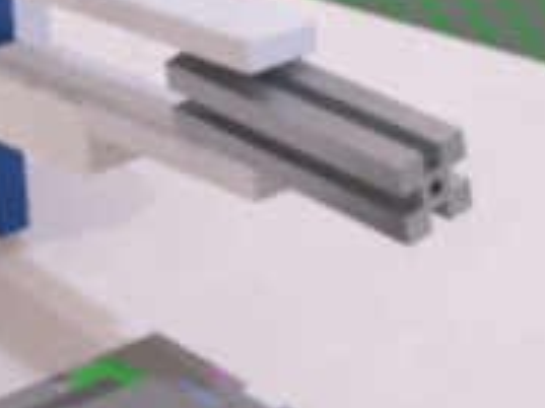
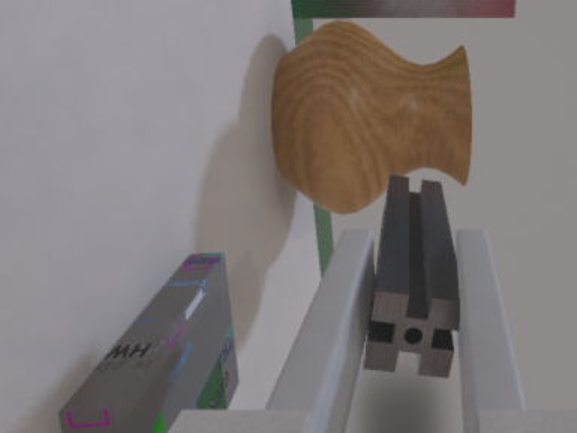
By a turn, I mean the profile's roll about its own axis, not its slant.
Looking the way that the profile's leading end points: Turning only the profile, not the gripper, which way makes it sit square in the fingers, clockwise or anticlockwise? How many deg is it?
10° anticlockwise

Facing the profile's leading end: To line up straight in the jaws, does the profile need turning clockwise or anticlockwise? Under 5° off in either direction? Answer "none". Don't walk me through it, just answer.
clockwise

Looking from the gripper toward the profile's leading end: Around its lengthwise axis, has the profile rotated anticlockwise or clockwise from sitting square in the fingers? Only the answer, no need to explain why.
clockwise
